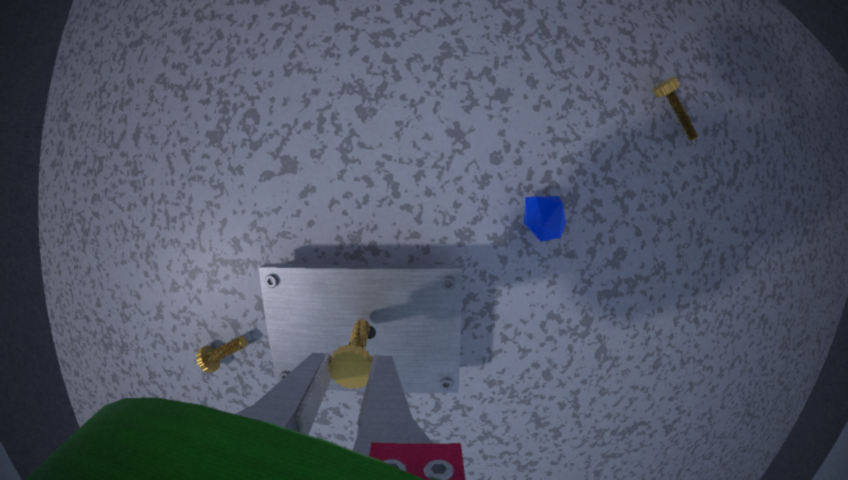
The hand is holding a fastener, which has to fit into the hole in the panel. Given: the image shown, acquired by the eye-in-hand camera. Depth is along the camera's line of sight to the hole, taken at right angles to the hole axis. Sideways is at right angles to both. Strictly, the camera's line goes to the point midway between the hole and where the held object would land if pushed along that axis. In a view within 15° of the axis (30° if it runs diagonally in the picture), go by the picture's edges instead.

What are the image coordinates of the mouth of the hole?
(368, 332)
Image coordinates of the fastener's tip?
(362, 325)
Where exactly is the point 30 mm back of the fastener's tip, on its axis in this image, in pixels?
(351, 369)
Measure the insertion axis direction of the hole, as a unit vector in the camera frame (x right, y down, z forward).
[0.00, -0.17, 0.98]
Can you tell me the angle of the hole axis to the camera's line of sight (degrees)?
26.7 degrees
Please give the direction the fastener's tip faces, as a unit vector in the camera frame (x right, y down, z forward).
[-0.04, -0.24, 0.97]
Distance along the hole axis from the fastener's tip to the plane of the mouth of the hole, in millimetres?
5.5 mm
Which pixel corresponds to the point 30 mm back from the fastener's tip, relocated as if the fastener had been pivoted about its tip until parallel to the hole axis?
(346, 364)
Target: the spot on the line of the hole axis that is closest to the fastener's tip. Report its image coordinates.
(366, 338)
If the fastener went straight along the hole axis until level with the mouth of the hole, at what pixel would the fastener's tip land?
(364, 320)
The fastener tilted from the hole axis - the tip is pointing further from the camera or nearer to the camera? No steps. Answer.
Nearer
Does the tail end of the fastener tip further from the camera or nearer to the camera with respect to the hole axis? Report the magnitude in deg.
Further, 2.3 degrees
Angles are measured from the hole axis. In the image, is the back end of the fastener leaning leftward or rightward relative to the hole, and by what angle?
Rightward, 3.7°
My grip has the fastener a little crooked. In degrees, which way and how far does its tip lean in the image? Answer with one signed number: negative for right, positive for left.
3.7°
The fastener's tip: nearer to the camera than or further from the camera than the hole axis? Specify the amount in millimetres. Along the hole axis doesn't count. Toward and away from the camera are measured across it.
Nearer, 4.4 mm
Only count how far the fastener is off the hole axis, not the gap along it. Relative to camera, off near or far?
Near
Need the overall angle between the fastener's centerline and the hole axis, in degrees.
4.4 degrees
